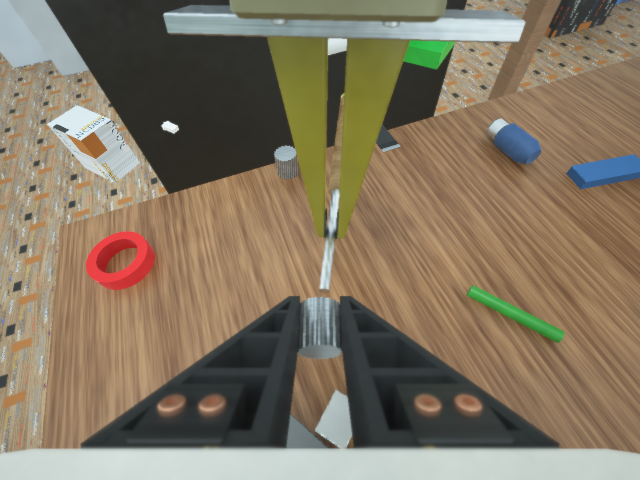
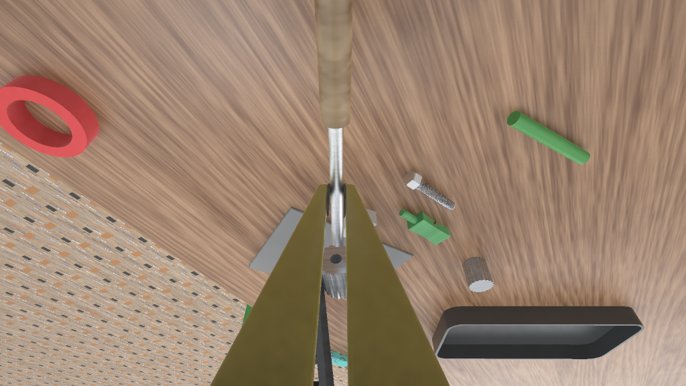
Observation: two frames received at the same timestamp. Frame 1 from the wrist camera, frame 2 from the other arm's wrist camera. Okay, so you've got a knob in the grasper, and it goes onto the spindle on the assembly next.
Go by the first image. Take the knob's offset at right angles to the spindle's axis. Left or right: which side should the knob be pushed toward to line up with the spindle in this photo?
right

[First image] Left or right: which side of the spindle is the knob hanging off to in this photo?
left

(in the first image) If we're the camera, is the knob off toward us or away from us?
toward us

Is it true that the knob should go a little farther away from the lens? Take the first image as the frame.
Yes

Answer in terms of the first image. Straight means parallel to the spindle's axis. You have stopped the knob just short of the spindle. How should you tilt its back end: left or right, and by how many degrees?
Left, 7°

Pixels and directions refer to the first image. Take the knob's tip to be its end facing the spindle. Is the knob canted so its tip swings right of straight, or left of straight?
Left

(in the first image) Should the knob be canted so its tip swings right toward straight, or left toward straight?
Right
